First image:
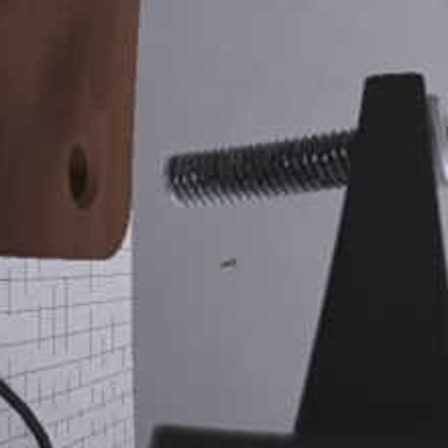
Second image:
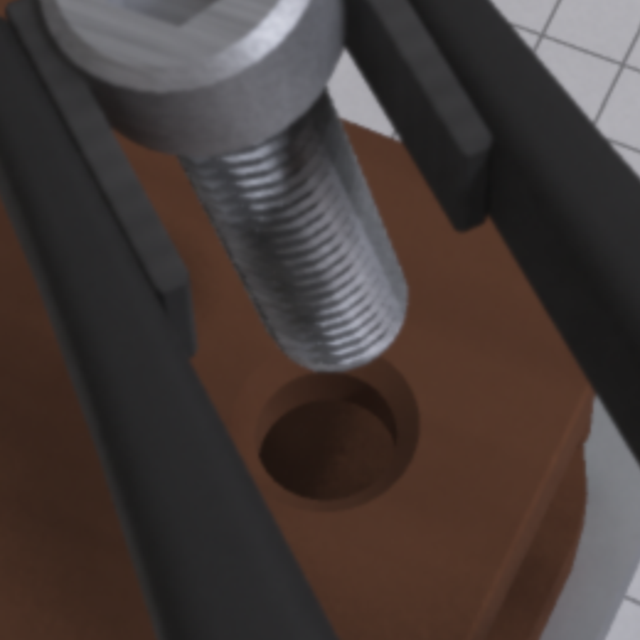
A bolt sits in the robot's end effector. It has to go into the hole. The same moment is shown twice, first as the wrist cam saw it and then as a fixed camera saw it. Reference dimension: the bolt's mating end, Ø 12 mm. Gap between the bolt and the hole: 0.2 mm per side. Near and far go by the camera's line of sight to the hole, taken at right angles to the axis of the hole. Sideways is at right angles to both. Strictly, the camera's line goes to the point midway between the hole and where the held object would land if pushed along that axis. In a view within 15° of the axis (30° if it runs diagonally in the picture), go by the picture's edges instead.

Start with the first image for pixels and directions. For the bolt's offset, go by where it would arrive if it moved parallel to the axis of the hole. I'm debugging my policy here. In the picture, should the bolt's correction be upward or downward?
Upward

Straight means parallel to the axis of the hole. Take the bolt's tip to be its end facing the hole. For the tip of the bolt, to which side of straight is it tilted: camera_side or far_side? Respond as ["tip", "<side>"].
["tip", "far_side"]

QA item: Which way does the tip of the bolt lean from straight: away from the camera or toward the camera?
The tip leans 7° away from the camera.

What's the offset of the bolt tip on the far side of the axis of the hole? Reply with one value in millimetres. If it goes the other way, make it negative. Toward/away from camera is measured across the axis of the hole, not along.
1.2

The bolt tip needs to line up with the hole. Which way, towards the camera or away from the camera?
Towards

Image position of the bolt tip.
(176, 181)

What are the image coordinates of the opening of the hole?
(84, 171)

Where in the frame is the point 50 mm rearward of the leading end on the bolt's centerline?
(417, 145)

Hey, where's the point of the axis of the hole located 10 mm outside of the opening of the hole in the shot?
(129, 174)

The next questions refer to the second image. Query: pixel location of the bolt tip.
(337, 306)

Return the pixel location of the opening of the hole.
(325, 425)

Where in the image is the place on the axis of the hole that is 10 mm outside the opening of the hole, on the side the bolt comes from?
(322, 371)

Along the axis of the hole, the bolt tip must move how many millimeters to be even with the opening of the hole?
19.8 mm

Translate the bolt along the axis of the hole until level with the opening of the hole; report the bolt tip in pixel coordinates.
(342, 416)

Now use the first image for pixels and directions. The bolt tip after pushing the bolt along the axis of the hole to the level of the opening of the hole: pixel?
(87, 177)
